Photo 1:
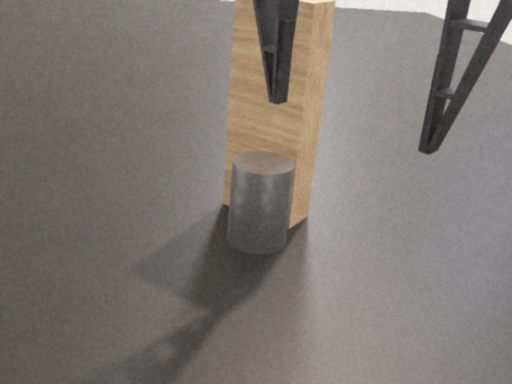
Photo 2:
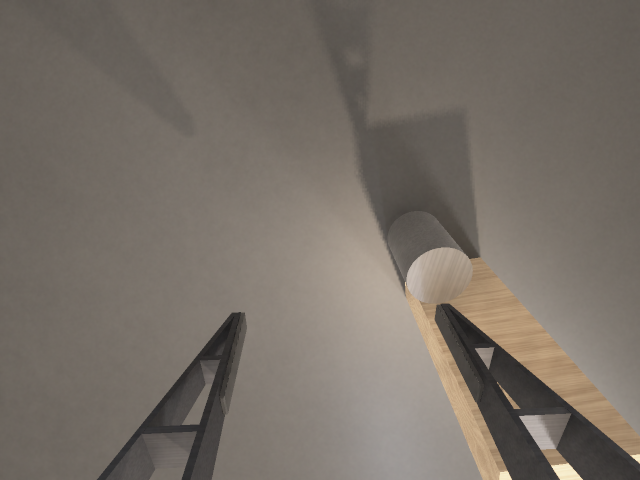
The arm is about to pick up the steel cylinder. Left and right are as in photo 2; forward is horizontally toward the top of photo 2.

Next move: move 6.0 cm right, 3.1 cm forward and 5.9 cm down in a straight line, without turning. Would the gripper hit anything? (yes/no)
no
